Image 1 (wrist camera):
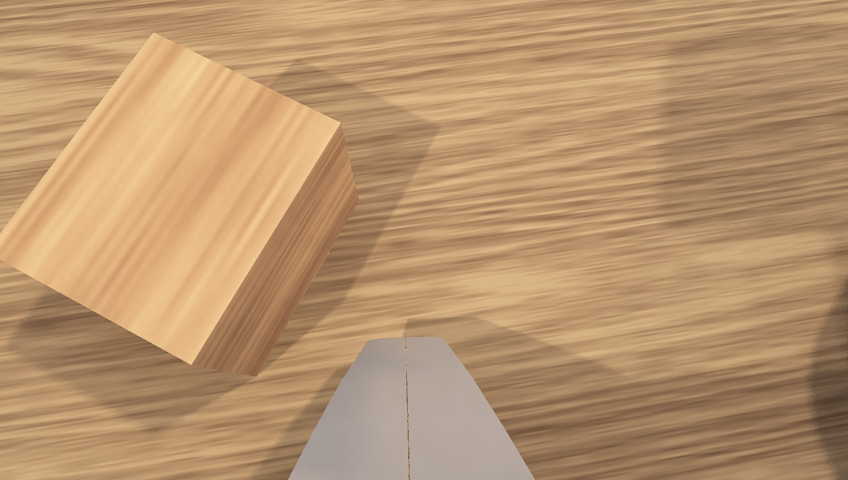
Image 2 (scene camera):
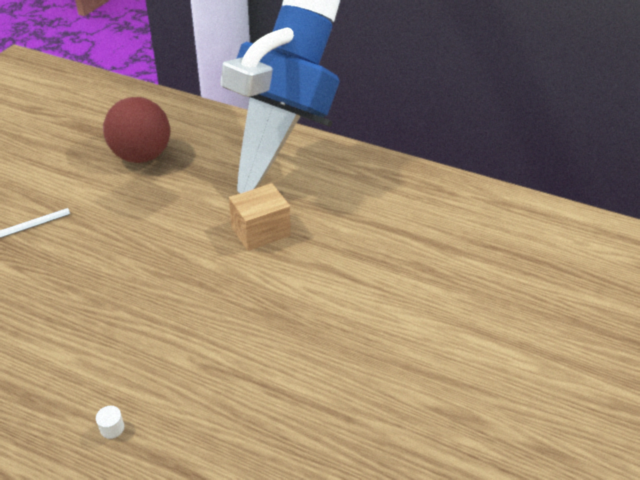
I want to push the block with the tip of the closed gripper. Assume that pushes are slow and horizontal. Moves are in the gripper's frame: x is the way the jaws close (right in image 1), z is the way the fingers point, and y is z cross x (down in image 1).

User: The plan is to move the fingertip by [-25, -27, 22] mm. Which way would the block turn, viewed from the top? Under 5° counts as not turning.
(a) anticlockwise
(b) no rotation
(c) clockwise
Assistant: a

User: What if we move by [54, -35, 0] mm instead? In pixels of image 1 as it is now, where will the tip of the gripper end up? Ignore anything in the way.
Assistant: [691, 173]

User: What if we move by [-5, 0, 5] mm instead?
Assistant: [382, 332]

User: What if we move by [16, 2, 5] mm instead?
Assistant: [480, 335]
